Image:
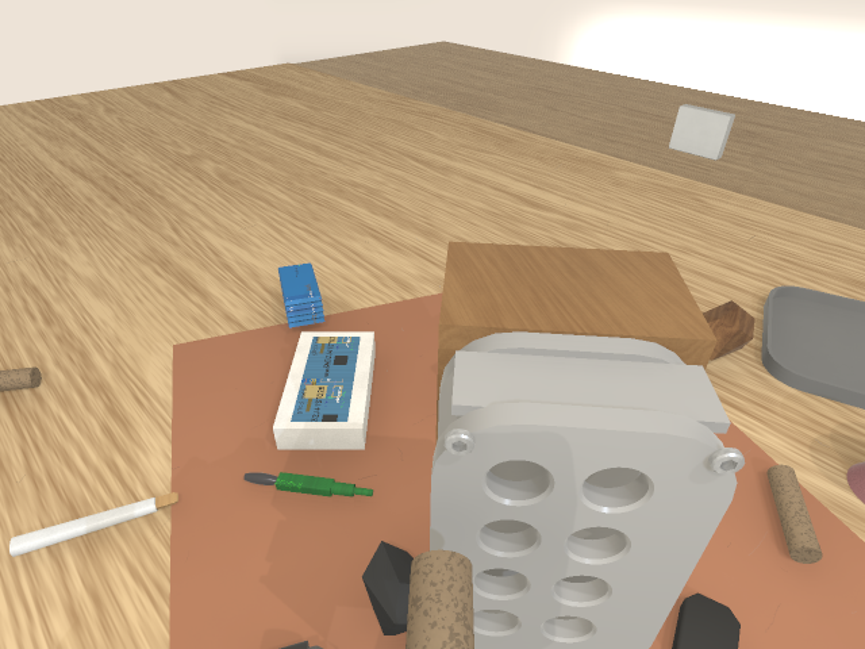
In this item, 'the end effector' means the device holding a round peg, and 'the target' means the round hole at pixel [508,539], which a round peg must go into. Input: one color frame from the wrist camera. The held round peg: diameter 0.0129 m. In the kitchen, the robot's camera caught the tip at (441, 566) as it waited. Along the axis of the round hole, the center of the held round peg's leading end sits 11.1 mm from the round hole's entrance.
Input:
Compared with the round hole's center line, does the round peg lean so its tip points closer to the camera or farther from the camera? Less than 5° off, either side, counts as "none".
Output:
none
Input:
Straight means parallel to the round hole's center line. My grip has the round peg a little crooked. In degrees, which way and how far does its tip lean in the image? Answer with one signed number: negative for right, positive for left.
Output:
3°
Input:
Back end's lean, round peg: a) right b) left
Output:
a
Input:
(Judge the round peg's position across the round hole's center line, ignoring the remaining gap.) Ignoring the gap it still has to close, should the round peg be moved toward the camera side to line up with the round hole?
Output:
No
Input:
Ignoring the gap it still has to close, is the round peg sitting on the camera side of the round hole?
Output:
Yes
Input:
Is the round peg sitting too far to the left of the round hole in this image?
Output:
Yes
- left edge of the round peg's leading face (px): (411, 566)
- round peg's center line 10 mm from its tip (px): (440, 615)
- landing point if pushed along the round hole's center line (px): (444, 520)
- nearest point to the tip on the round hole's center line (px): (510, 586)
